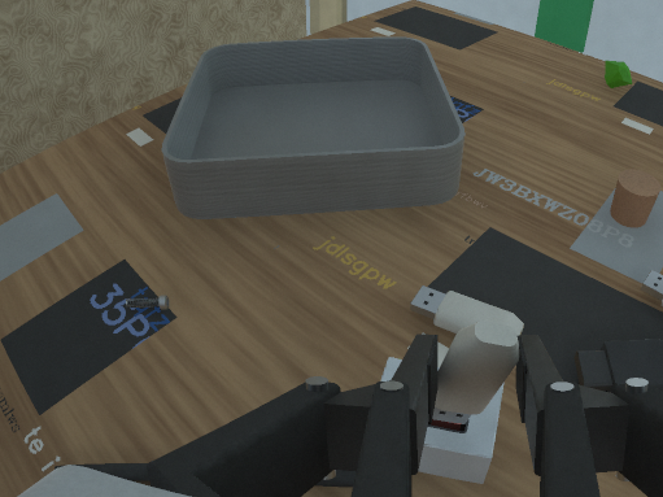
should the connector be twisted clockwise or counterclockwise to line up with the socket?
clockwise
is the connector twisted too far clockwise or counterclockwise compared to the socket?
counterclockwise
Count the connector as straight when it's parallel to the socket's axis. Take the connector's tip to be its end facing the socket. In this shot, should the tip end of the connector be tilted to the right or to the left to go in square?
It should be tilted to the right.
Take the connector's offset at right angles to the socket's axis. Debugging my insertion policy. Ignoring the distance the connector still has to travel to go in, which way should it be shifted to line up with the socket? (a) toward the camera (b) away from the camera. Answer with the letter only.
b
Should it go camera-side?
No.
